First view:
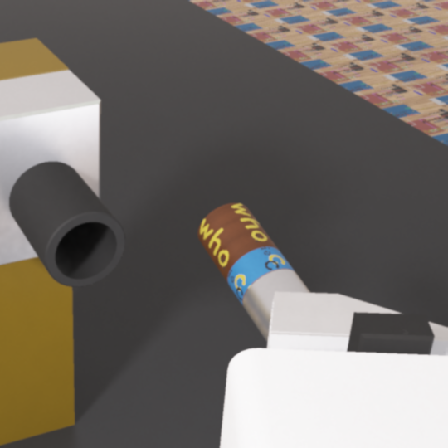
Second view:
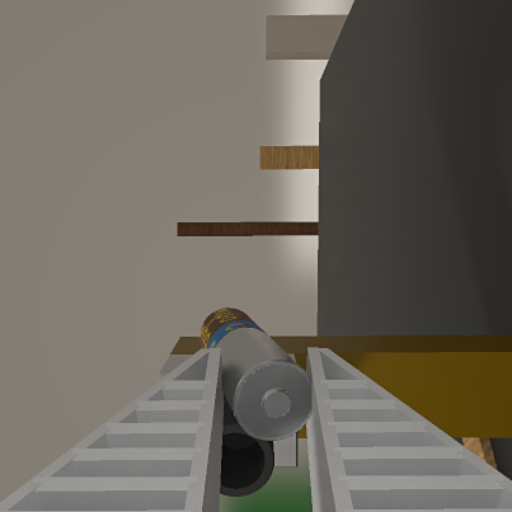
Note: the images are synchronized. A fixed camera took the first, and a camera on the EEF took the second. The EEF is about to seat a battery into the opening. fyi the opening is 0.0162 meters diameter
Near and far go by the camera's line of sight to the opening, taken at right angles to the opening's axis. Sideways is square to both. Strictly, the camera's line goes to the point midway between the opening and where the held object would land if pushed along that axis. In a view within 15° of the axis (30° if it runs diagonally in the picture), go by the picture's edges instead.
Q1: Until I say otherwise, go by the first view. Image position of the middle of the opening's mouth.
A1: x=86, y=251

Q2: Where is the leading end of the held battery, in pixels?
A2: x=223, y=224

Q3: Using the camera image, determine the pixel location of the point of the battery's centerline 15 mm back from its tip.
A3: x=251, y=264

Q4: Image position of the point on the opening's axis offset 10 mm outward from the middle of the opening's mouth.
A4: x=102, y=272

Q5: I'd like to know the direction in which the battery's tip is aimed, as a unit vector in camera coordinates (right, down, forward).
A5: [-0.32, -0.65, 0.69]

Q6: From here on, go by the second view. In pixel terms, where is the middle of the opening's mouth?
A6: x=235, y=461

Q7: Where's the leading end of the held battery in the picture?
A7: x=227, y=335

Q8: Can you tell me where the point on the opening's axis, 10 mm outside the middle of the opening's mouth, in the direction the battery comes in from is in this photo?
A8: x=233, y=478

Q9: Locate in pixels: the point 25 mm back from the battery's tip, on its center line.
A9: x=246, y=361

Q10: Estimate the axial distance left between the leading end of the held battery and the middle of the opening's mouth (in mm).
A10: 3.3

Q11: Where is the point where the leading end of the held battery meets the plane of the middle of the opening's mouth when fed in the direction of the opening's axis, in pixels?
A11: x=228, y=332

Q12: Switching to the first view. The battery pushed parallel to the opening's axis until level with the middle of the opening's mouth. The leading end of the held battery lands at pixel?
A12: x=216, y=217

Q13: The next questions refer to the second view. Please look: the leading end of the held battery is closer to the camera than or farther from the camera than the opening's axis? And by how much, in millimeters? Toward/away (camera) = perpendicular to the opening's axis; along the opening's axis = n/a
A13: 35.1 mm closer

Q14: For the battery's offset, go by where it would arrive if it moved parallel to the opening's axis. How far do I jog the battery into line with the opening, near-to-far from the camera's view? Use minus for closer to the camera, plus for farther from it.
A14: +35.1 mm
